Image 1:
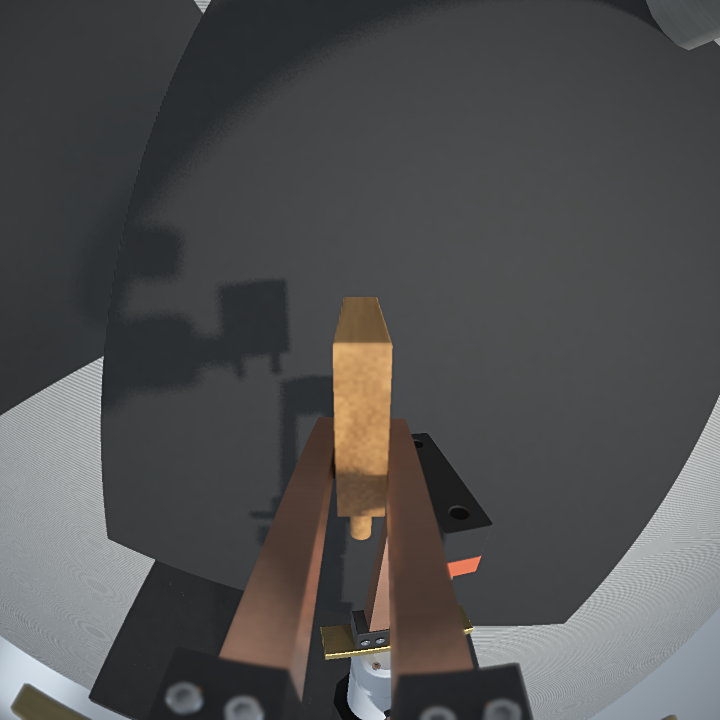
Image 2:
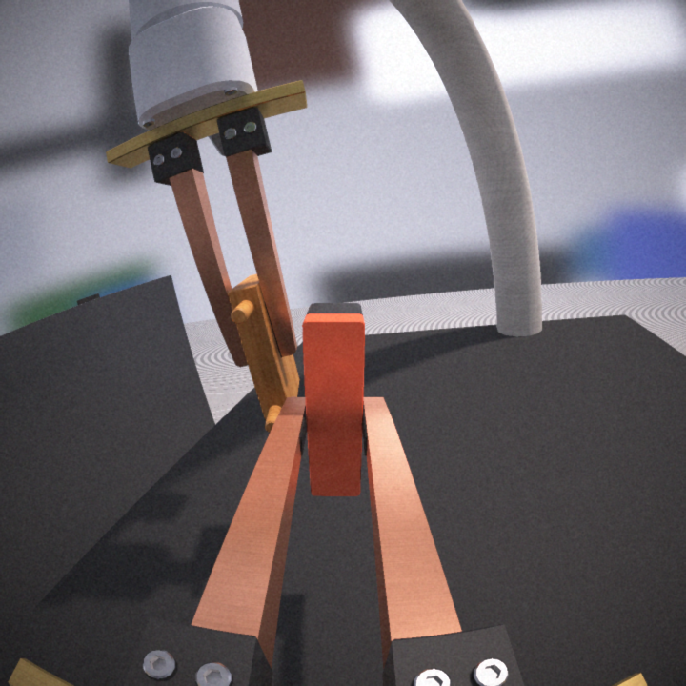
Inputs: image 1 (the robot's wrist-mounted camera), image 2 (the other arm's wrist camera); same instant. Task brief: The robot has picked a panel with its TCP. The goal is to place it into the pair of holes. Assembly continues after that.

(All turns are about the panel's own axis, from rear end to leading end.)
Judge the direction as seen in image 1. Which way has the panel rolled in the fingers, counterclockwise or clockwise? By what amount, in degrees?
counterclockwise, 2°
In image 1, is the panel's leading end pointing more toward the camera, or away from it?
away
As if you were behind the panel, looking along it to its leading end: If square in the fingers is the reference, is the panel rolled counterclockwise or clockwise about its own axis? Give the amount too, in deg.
counterclockwise, 2°
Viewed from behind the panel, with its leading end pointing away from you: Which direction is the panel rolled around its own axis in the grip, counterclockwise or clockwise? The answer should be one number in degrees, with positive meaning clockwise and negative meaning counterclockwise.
-2
